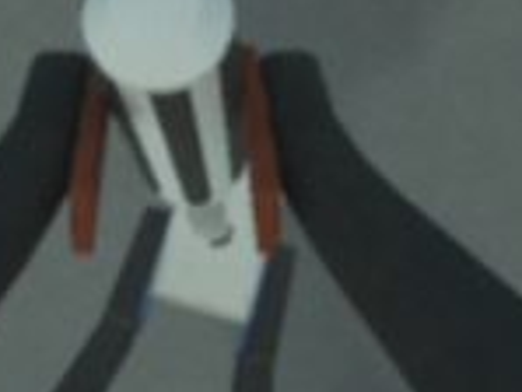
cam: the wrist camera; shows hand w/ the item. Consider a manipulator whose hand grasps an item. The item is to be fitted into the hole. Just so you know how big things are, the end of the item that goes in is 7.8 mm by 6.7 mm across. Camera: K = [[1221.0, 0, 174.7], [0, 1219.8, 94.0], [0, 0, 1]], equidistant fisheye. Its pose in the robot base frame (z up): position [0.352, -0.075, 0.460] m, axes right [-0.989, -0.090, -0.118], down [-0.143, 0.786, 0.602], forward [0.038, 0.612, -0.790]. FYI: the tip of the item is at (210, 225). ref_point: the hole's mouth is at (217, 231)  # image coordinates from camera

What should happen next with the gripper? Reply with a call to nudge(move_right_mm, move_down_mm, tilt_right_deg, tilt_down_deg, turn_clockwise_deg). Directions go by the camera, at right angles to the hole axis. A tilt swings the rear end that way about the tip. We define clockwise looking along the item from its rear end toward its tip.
nudge(2.2, -2.3, 4, 0, 17)
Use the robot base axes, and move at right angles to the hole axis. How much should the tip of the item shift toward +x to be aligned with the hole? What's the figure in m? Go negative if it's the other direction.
-0.002
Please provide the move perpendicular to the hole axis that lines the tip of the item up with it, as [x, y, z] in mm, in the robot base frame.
[-1.8, -1.6, -2.1]
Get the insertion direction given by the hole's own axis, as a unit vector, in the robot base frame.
[0.00, 0.79, -0.61]
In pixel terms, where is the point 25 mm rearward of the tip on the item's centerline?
(205, 205)
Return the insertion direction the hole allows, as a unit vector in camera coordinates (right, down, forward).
[0.00, 0.26, 0.97]
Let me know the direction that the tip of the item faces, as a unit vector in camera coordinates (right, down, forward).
[0.07, 0.26, 0.96]
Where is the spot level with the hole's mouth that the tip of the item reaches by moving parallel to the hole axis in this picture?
(207, 241)
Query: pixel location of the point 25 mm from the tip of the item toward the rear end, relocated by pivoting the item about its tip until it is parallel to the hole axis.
(214, 205)
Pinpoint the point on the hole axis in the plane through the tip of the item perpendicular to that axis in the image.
(221, 214)
